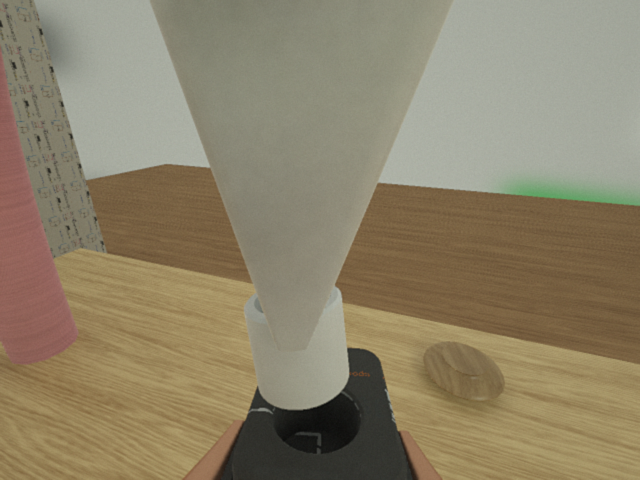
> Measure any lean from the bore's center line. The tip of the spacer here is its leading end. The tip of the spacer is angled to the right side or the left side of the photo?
It is angled to the right side.
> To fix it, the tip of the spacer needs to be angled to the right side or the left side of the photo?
It needs to be angled to the left side.
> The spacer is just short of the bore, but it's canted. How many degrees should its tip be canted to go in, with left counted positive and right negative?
+9°
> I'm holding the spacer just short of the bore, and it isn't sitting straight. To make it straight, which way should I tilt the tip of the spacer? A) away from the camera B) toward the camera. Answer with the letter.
B
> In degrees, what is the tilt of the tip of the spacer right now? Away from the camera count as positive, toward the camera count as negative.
+2°
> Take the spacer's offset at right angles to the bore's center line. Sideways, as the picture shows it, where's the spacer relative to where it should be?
Too far left
